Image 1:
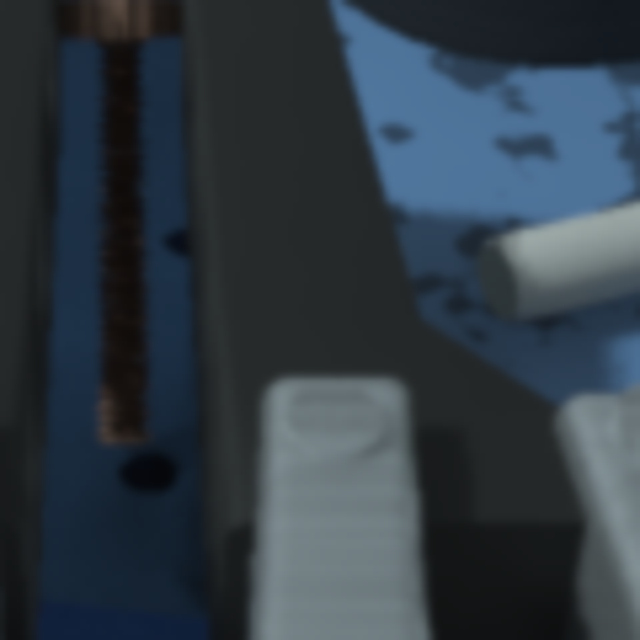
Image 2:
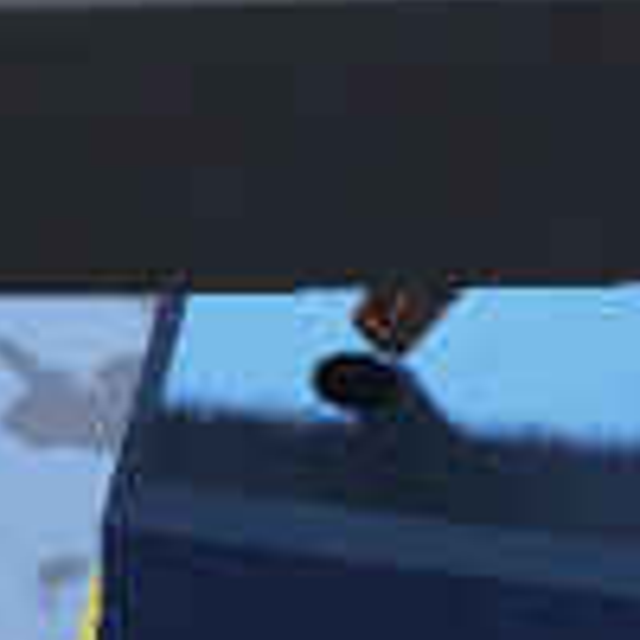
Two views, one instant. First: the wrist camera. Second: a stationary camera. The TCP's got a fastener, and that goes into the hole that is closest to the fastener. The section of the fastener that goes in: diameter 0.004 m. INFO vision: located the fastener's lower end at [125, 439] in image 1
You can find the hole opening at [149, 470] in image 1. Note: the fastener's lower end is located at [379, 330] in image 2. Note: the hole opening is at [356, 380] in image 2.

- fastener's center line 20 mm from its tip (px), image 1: [122, 162]
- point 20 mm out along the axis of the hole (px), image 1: [152, 249]
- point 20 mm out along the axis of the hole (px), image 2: [375, 74]
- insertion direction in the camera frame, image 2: [0.04, 0.72, 0.69]
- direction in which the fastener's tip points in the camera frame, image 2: [-0.48, 0.61, 0.63]
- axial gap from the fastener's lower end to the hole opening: 1.9 mm
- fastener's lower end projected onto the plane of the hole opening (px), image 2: [377, 358]
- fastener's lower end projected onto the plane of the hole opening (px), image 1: [125, 459]
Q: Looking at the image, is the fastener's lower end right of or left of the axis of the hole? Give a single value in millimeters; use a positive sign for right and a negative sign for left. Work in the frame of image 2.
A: +1.0
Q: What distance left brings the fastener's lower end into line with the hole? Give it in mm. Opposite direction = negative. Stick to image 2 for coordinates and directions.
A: +1.0
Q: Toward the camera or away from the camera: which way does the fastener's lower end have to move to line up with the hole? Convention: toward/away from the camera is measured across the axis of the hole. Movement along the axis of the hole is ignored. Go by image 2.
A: toward
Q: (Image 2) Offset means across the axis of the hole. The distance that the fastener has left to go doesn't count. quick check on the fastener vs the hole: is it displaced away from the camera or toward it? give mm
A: away from the camera, 1.8 mm
